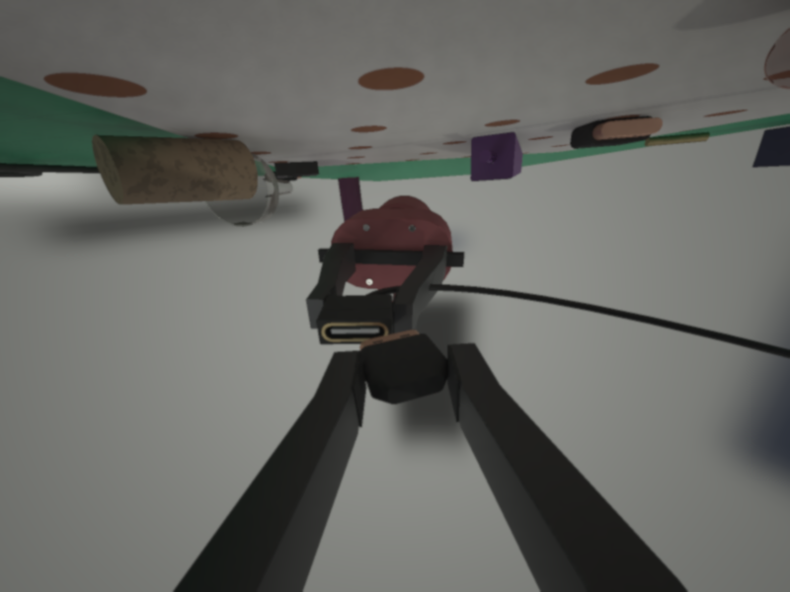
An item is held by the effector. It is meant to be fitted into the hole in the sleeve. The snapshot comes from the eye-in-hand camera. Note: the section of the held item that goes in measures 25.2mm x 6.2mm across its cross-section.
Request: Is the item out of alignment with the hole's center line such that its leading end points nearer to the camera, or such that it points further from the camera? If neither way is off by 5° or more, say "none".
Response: Further

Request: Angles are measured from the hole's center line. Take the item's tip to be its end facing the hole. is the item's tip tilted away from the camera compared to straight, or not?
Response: yes

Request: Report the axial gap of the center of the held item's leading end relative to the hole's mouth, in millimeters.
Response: 5.7

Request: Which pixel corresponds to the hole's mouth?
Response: (354, 332)

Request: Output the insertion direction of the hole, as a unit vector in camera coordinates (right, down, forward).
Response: [0.00, -0.44, 0.90]

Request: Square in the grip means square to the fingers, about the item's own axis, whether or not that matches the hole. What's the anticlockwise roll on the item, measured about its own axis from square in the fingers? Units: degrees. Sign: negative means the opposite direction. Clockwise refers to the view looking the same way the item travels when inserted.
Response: 1

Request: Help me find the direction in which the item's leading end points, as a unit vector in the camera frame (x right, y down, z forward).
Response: [-0.28, -0.34, 0.90]

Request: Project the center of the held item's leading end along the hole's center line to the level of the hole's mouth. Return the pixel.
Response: (390, 333)

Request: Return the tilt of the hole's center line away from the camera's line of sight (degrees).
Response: 34

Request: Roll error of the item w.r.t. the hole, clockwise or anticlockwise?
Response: Anticlockwise

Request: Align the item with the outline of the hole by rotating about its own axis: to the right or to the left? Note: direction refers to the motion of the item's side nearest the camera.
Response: Right

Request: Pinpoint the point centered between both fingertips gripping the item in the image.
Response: (405, 366)

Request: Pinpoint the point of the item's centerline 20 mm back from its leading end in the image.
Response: (405, 368)

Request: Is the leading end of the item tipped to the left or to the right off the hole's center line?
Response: Left

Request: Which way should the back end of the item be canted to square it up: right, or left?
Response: It should be canted left.

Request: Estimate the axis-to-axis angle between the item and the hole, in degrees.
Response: 17
